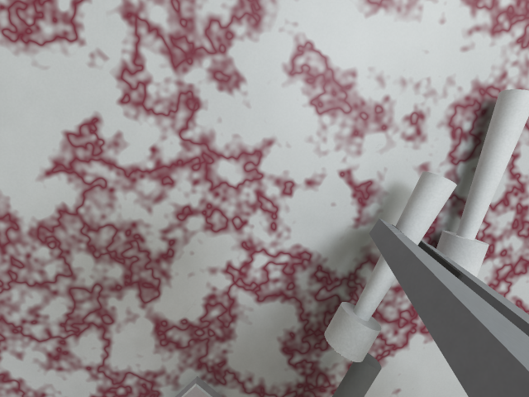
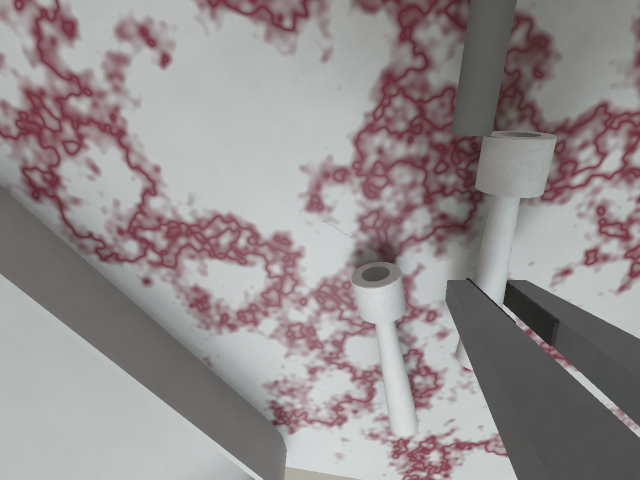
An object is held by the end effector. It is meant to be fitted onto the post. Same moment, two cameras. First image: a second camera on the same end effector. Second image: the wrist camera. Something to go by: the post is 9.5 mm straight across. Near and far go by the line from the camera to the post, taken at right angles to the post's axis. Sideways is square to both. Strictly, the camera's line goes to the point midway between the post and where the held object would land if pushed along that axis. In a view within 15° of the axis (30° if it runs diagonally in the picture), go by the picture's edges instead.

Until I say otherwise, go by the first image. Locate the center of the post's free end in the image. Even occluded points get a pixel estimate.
[370, 359]
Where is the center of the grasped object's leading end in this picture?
[343, 346]
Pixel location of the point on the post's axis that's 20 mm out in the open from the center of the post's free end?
[396, 317]
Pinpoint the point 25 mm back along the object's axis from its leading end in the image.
[374, 292]
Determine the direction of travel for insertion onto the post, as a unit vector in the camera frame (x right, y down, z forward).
[-0.46, 0.88, 0.11]
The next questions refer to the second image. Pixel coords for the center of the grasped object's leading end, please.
[519, 134]
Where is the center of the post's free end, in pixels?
[471, 133]
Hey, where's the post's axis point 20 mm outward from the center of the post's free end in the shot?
[458, 208]
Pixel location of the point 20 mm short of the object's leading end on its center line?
[504, 208]
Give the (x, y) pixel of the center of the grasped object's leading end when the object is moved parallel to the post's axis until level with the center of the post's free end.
[519, 133]
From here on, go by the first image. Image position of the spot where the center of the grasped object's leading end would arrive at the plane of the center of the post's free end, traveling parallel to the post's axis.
[342, 346]
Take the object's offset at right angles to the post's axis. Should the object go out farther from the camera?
Yes
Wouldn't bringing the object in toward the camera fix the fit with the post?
No
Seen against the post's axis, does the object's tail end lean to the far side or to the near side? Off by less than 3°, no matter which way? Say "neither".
neither
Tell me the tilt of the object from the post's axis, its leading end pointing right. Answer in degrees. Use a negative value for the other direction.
1
